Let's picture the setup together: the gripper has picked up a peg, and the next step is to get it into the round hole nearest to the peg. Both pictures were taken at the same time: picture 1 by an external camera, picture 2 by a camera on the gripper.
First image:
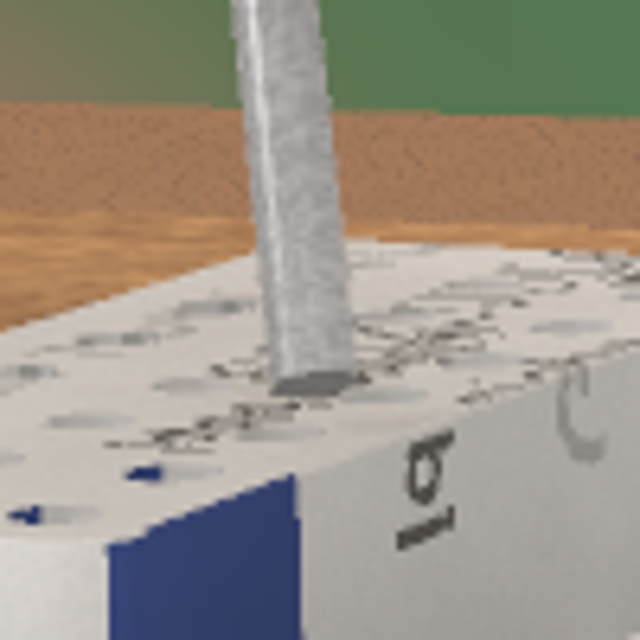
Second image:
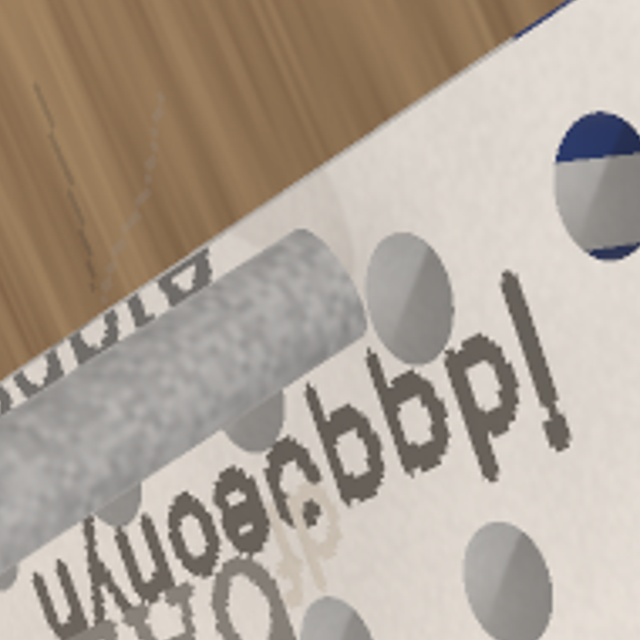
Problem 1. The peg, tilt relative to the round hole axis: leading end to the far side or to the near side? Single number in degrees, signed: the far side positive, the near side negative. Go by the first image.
-27
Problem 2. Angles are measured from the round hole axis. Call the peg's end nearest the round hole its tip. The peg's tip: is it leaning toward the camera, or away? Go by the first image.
toward
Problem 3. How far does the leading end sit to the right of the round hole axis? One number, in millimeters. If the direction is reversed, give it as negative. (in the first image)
3
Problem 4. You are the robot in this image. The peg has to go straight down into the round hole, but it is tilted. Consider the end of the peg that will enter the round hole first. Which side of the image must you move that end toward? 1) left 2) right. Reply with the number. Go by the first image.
1
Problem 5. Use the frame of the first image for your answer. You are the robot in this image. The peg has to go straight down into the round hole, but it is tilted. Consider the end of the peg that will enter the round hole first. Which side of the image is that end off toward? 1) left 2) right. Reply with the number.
2
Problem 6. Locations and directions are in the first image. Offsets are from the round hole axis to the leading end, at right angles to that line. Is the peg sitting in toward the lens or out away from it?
out
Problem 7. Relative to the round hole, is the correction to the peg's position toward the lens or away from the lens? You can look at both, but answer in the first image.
Toward the lens
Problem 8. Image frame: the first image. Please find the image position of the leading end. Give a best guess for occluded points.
(314,384)
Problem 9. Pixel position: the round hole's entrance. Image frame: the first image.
(279,433)
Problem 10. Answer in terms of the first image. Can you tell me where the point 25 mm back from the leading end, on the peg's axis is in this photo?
(281,67)
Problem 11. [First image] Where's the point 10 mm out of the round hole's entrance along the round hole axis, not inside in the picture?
(275,298)
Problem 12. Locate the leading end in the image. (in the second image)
(328,284)
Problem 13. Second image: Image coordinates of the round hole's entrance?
(409,299)
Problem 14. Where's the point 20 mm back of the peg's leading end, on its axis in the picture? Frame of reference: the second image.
(25,479)
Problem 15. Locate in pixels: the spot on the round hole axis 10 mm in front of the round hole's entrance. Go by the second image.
(267,322)
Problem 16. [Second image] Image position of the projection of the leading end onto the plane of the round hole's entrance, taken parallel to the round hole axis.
(375,277)
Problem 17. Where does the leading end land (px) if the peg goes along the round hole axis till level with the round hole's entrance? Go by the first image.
(316,430)
